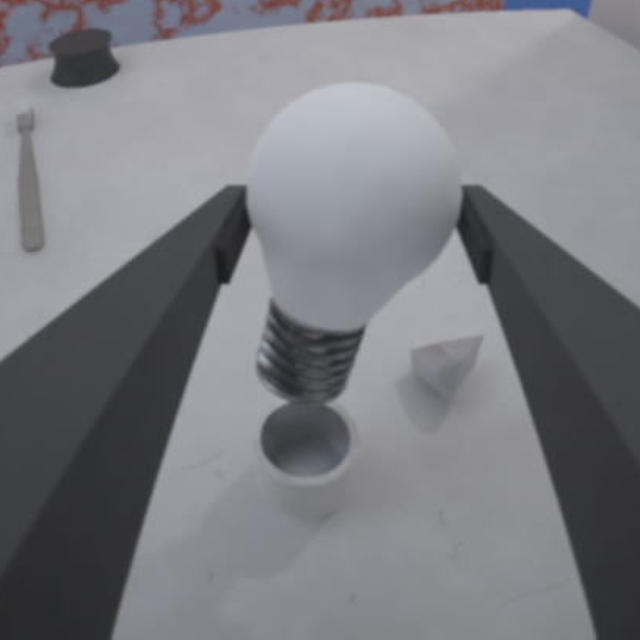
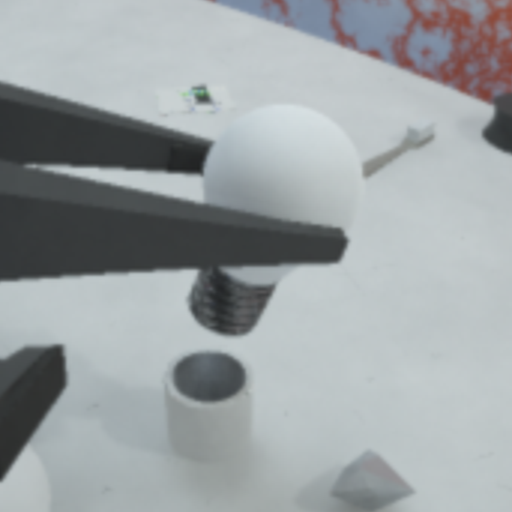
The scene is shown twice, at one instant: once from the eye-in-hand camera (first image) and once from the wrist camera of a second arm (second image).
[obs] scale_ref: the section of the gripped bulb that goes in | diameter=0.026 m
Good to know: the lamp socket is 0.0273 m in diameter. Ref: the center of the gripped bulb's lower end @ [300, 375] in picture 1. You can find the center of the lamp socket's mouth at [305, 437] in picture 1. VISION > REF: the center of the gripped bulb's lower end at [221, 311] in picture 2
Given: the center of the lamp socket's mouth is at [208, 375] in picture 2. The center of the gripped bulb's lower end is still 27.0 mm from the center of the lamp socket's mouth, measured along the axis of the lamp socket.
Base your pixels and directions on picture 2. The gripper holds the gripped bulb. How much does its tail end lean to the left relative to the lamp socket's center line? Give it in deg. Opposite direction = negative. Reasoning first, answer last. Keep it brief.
Lower end at [221, 311]
50 mm back along its center line: [275, 199]
If it were straight, that would be at [223, 184]
The difference has a component of 51.9 px to the right
At about 3.26 px/mm, that's 51.9 / 3.26 = 15.9 mm
Its tail end leans asin(15.9 / 50) = 19° that way, so its lower end points to the left
Final answer: -19

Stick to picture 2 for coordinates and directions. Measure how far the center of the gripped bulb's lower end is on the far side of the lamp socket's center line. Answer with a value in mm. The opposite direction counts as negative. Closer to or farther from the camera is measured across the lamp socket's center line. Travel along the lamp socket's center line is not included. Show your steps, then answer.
Picture 2: lower end at [221, 311], lamp socket at [208, 375]
Picture 1: lower end at [300, 375], lamp socket at [305, 437]
Let g be the gap along the axis, d the offset away from picture 2's camera, and s the offset to the right in picture 2
s ≈ 4.5 mm
In picture 2 it looks 22.1 mm out along the axis: 0.73 g + 0.68 d - 0.01 s = 22.1
In picture 1 it looks -1.8 mm across the axis (right is positive): -0.94 d + 0.34 s = -1.8
Solving: g = 27.0 mm, d = 3.5 mm
Final answer: 3.5

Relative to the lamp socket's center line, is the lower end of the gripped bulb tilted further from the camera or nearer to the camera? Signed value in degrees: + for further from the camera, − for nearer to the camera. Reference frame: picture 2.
5
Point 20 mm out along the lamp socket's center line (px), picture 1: [306, 405]
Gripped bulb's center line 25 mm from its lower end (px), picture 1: [321, 301]
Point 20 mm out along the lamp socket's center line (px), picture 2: [208, 333]
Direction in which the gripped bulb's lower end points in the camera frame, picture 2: [-0.39, 0.67, 0.63]
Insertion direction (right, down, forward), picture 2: [-0.07, 0.77, 0.63]
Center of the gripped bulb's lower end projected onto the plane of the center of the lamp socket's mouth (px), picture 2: [221, 369]
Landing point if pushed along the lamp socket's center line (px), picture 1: [299, 422]

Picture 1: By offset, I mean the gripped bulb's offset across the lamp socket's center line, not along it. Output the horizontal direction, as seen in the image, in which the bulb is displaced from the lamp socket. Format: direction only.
left

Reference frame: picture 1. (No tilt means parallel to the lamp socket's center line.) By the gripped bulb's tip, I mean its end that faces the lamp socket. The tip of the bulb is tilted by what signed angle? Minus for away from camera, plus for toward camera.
+16°

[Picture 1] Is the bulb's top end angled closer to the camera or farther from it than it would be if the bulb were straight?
It's angled farther from the camera.

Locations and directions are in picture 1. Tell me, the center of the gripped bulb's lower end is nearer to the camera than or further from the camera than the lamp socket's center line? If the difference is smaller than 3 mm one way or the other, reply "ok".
Further

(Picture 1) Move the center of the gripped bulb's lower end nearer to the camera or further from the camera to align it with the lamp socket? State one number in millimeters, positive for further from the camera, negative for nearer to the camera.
-5.5
